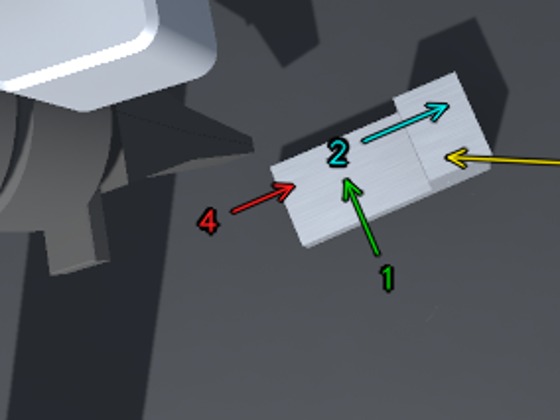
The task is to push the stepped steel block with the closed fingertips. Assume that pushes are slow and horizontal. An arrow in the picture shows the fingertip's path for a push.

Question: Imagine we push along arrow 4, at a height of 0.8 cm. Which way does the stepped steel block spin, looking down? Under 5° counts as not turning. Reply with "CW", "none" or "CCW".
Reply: none
